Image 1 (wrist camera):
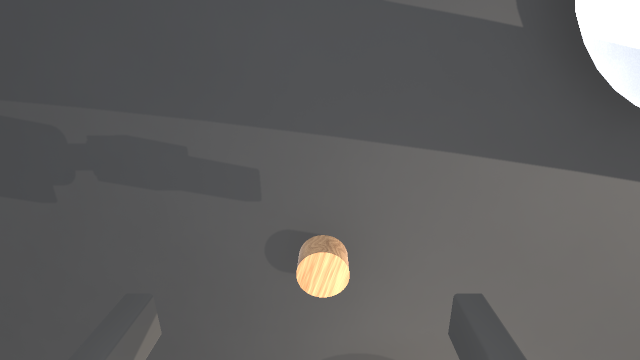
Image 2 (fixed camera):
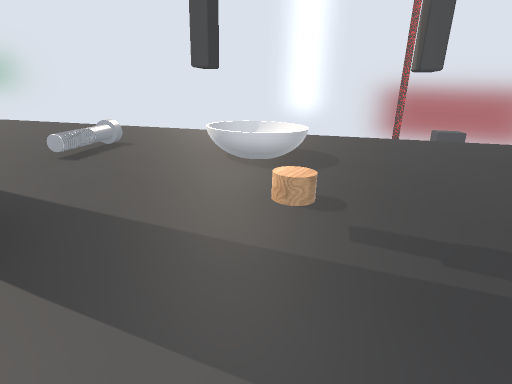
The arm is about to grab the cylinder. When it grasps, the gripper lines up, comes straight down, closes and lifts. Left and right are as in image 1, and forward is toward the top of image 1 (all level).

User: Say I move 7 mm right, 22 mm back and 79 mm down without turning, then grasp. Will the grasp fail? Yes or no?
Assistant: No

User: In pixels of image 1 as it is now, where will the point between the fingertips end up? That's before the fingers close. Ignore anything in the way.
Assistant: [323, 251]

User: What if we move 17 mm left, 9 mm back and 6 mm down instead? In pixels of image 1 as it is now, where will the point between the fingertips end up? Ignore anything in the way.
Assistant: [261, 319]

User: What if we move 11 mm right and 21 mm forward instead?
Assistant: [332, 266]

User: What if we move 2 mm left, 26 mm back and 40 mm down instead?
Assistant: [304, 299]
